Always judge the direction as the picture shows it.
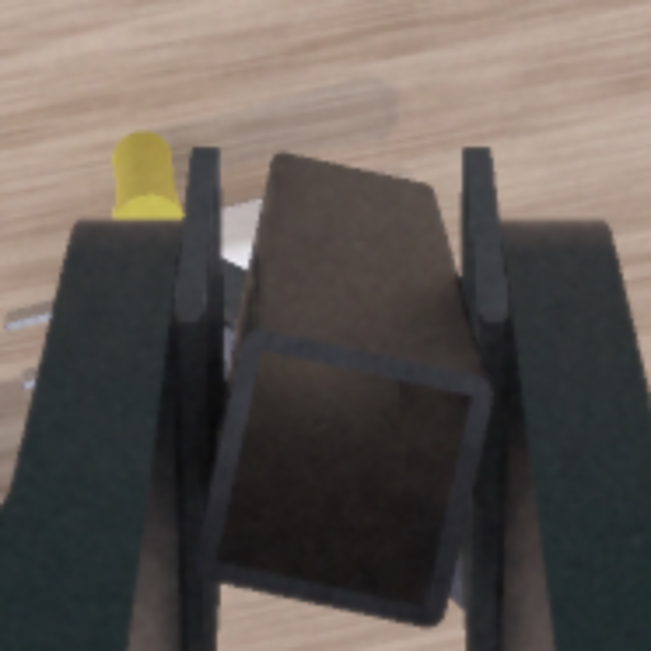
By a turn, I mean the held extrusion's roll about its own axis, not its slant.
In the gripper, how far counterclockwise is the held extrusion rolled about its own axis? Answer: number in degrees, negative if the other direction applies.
-12
